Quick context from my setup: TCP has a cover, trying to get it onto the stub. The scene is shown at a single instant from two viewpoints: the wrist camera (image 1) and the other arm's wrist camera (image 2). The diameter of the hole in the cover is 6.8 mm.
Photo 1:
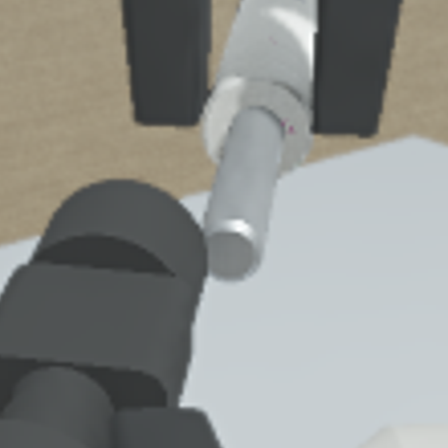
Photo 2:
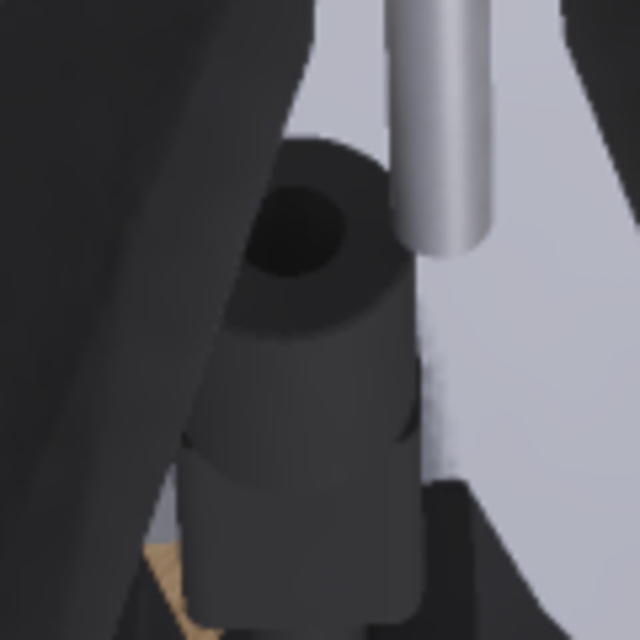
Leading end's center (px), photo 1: [125, 255]
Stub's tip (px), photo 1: [228, 254]
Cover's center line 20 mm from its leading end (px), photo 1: [86, 353]
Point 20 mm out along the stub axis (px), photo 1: [207, 346]
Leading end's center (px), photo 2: [290, 230]
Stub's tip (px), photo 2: [442, 225]
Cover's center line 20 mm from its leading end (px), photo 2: [299, 451]
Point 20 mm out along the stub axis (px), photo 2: [447, 456]
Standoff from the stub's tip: 0.001 m
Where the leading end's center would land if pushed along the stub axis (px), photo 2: [290, 221]
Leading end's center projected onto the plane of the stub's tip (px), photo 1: [126, 252]

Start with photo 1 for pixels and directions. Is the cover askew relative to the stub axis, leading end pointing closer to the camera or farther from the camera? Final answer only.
Closer

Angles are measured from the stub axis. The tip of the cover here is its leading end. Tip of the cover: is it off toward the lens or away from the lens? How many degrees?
Toward the lens, 1.9°

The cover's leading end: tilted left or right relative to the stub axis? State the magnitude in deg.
0.5° right

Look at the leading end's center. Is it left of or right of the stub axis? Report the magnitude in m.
0.009 m left

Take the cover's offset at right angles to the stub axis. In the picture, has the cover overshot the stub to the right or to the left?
It has overshot to the left.

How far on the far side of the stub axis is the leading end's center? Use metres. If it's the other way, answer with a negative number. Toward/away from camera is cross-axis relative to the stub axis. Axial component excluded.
0.003

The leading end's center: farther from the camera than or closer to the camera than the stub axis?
Farther
